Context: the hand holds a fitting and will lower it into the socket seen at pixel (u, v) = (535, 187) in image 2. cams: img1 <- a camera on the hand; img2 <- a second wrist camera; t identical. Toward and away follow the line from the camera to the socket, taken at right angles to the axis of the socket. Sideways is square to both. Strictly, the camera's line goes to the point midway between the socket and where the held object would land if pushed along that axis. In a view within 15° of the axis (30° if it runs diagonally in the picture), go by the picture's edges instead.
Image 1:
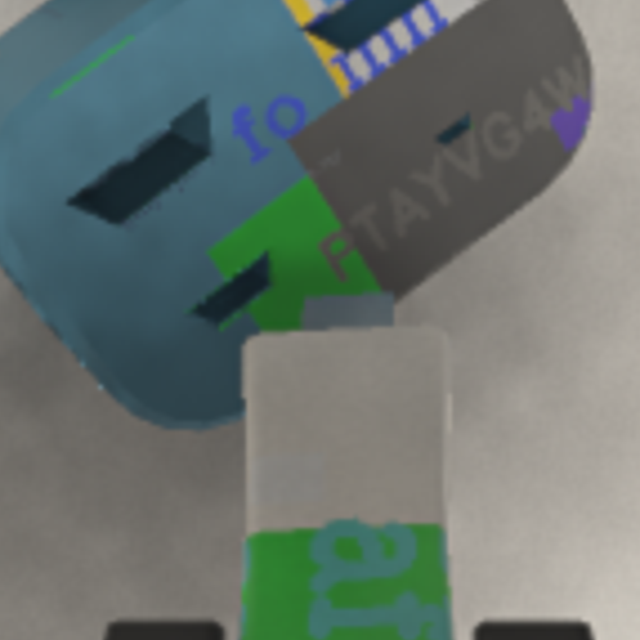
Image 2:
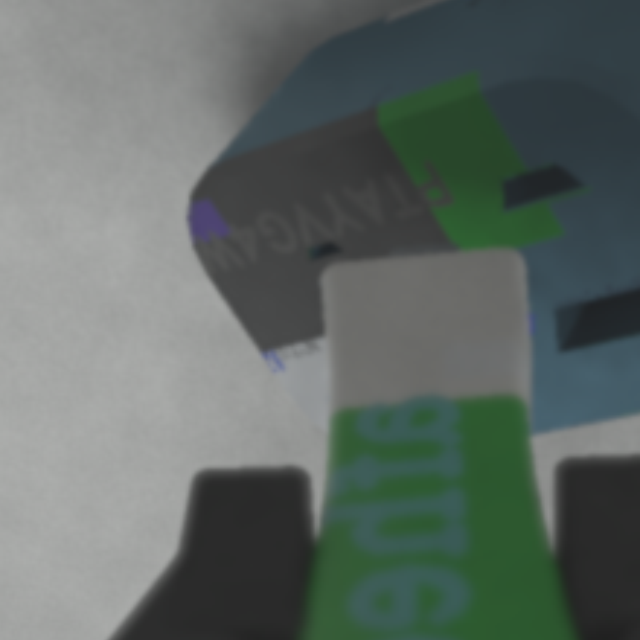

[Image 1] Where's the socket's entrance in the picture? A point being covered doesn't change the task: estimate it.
(238, 293)
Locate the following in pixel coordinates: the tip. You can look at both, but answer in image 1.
(349, 304)
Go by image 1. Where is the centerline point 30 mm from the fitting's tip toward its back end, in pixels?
(349, 539)
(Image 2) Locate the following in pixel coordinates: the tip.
(425, 255)
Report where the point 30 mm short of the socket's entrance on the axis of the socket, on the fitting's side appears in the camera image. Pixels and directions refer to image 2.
(391, 409)
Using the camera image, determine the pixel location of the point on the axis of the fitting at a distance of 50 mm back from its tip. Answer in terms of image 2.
(436, 595)
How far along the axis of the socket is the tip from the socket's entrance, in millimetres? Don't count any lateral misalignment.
10.5 mm
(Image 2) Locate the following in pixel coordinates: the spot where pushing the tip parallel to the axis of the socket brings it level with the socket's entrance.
(473, 185)
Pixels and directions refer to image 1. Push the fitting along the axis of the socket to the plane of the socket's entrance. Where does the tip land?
(299, 271)
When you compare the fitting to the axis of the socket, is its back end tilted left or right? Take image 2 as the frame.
Right
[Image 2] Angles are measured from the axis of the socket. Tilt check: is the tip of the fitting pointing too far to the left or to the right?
left
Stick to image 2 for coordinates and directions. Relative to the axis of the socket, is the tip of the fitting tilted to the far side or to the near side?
Far side
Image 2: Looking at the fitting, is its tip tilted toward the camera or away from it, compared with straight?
away
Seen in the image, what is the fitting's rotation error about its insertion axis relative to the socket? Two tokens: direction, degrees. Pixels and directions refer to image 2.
clockwise 25
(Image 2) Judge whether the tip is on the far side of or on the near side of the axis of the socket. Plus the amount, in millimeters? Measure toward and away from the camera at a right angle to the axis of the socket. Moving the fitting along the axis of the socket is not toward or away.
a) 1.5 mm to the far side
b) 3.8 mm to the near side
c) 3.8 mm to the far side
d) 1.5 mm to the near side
c
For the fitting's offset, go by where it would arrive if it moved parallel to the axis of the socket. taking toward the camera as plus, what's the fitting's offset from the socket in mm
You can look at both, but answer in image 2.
-3.8 mm
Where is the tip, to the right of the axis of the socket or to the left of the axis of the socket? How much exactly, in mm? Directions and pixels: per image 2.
Left, 4.6 mm
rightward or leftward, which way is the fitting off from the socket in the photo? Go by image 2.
leftward
